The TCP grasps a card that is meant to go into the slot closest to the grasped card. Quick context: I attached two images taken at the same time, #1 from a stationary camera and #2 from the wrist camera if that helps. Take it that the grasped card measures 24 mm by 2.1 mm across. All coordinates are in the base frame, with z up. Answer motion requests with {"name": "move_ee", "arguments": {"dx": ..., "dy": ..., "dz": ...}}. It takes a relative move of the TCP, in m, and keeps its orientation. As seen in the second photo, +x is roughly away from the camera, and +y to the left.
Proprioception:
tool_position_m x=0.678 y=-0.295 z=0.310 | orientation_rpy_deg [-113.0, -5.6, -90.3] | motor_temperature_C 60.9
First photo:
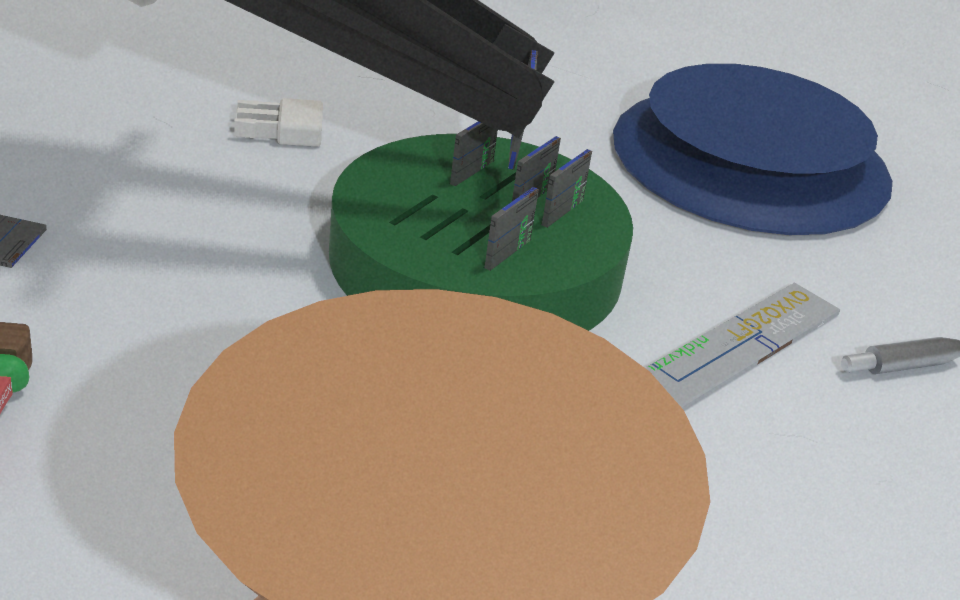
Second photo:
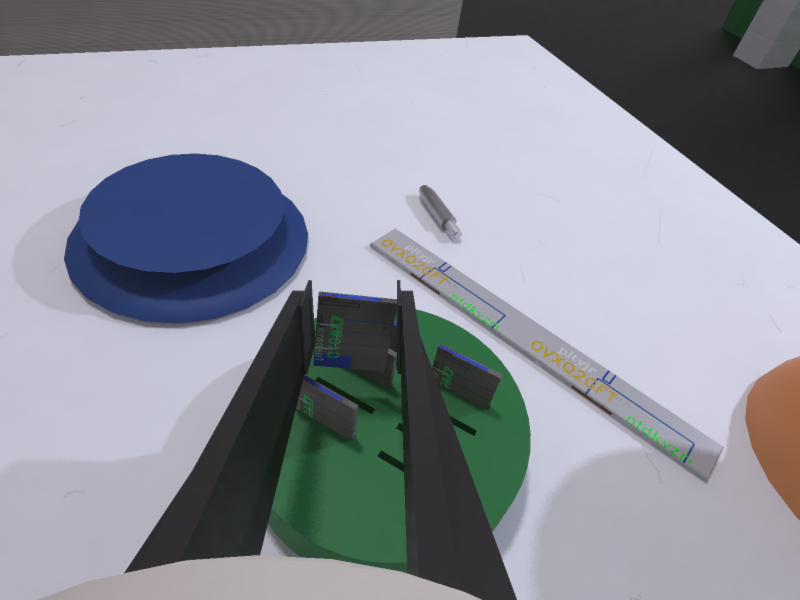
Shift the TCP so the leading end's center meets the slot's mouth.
{"name": "move_ee", "arguments": {"dx": -0.002, "dy": 0.001, "dz": -0.014}}

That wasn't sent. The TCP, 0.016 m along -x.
{"name": "move_ee", "arguments": {"dx": -0.016, "dy": 0.000, "dz": 0.000}}
